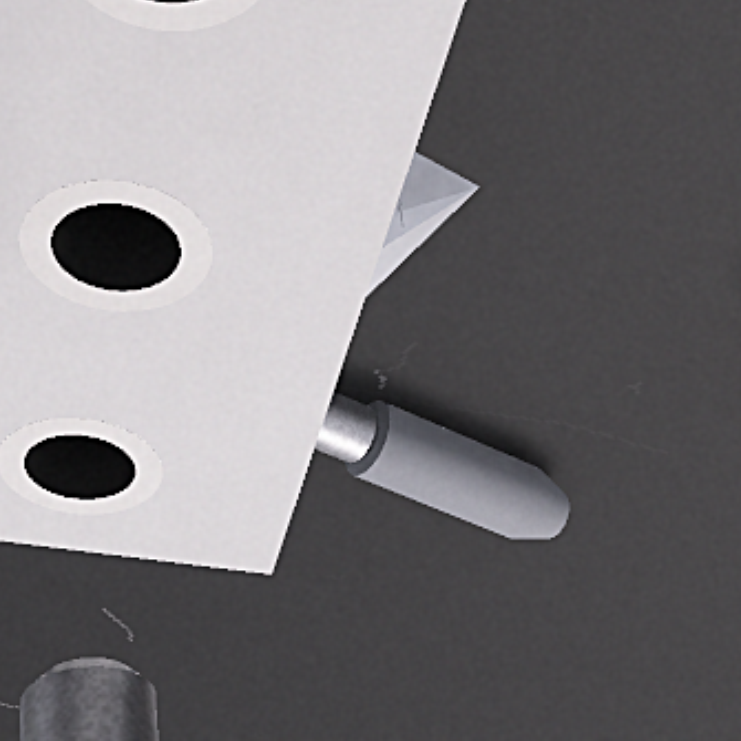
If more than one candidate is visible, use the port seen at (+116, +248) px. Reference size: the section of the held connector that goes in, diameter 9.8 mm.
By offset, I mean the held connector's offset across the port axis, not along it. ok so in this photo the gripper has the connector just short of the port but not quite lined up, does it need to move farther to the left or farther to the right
farther to the left

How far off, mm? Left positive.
-2.1 mm

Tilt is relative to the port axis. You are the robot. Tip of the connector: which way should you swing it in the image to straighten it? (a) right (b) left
a

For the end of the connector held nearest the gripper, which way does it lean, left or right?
right

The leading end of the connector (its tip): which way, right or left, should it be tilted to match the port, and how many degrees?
Right, 8°

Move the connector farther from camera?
No
